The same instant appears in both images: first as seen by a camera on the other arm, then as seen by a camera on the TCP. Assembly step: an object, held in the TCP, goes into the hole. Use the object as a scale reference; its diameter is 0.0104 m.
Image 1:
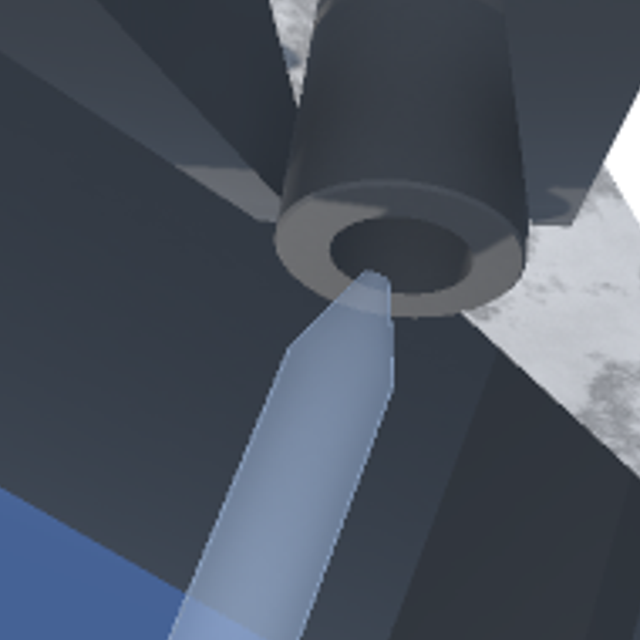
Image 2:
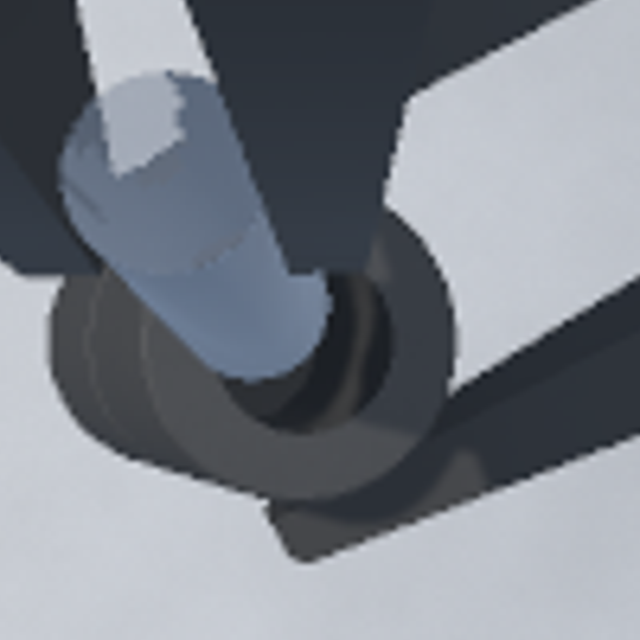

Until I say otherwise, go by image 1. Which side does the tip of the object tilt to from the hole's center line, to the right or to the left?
Right

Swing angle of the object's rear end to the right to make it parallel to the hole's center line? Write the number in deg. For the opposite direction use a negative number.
14

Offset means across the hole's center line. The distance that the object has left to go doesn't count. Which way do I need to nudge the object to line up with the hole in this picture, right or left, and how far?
Right, 2.2 mm

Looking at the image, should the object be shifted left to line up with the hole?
No

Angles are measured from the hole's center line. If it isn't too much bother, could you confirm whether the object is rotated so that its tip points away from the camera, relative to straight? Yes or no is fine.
No

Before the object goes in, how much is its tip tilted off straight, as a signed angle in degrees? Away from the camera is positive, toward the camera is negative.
-15°

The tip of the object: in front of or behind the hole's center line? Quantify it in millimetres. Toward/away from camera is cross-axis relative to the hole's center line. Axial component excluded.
2.5 mm behind

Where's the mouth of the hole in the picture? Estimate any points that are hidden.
x=402, y=257

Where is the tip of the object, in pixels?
x=376, y=276

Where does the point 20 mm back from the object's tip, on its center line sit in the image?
x=299, y=475

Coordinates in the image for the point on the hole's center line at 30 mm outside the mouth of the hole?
x=368, y=565

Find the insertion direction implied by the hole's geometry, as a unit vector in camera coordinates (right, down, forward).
[0.00, -0.83, 0.56]

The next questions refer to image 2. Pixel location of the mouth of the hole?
x=304, y=341

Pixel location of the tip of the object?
x=266, y=324

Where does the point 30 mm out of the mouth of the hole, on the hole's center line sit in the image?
x=422, y=342

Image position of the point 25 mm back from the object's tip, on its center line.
x=226, y=265

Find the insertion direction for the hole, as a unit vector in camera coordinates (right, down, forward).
[-0.33, 0.03, 0.94]

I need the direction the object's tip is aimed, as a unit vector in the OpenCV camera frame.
[-0.01, 0.18, 0.98]

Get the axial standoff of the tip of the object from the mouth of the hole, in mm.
1.0

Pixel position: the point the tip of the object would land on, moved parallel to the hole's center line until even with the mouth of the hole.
x=263, y=324

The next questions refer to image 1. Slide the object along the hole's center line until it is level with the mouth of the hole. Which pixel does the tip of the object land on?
x=377, y=268

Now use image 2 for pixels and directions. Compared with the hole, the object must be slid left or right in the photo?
Right

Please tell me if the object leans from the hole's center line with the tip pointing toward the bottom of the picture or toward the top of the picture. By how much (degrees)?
8° down

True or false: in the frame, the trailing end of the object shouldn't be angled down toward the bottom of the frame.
False
